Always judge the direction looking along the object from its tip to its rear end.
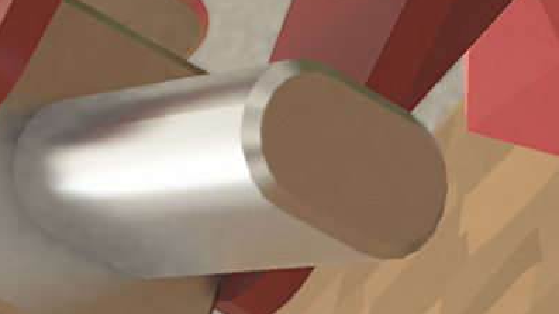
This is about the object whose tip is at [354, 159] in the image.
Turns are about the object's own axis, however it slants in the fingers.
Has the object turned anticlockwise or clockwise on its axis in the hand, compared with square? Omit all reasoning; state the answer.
anticlockwise
